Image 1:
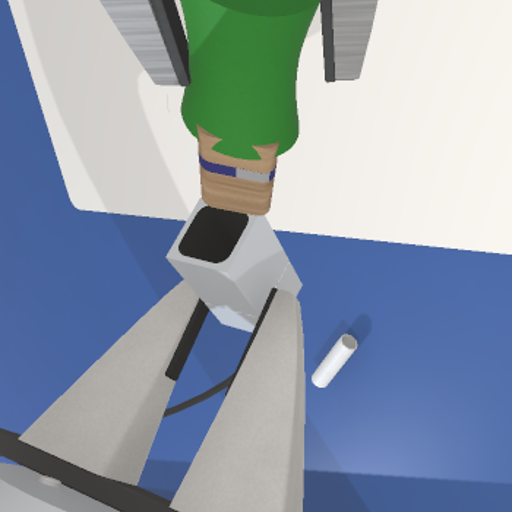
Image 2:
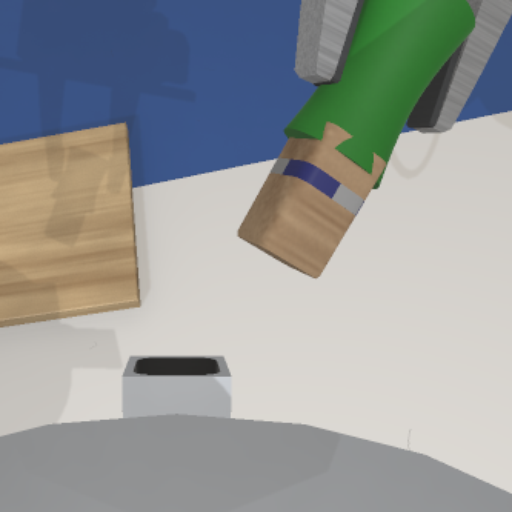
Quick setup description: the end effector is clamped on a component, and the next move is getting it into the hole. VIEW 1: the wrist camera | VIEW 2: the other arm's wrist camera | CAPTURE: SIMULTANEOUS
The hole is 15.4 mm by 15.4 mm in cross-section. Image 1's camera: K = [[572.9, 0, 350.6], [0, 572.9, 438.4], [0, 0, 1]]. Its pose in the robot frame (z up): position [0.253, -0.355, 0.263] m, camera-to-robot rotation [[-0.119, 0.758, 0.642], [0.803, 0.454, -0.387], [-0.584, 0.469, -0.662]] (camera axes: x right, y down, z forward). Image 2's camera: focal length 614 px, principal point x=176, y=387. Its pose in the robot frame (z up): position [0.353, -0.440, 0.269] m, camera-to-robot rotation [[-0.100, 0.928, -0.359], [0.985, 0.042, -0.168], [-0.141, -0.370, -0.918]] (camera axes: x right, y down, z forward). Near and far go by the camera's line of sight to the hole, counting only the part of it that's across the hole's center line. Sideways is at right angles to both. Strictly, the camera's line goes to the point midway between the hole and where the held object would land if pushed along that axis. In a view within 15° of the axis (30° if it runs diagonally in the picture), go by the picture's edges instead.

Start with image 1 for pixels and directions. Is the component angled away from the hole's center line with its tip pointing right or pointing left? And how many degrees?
left, 17°
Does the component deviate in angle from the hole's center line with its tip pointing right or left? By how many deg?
left, 17°
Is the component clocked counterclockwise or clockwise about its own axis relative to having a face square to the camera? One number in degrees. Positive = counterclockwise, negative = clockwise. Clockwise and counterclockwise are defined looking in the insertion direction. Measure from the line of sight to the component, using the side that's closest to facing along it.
-4
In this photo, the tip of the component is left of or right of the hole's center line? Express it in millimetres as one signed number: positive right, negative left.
10.7
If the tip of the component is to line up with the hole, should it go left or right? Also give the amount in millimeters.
left, 10.7 mm
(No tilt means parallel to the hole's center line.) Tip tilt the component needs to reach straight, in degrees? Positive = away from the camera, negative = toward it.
-24°
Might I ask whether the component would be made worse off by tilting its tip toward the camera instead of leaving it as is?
No
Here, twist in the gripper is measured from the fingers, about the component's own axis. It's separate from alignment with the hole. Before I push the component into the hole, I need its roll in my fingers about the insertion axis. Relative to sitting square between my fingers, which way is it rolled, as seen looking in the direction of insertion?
Clockwise
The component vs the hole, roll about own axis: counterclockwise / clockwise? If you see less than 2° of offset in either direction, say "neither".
counterclockwise
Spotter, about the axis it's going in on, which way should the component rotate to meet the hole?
Clockwise
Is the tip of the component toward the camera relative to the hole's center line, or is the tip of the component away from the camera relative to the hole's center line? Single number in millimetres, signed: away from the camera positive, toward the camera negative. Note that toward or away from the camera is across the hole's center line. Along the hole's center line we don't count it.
-13.8
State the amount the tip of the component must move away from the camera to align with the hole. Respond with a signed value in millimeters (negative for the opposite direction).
13.8
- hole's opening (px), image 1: x=213, y=233
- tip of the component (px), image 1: x=238, y=182
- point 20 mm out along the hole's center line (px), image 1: x=169, y=170
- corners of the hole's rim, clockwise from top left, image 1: x=202, y=203, x=253, y=213, x=224, y=265, x=173, y=253
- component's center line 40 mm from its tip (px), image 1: x=246, y=7
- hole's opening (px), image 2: x=176, y=365
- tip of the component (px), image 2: x=275, y=257
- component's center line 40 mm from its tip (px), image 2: x=402, y=37
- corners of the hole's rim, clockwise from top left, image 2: x=137, y=357, x=216, y=357, x=221, y=374, x=131, y=374
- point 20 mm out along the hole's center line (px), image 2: x=176, y=254
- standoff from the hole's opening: 19.6 mm
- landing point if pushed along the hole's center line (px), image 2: x=271, y=365
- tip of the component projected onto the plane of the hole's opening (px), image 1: x=274, y=245
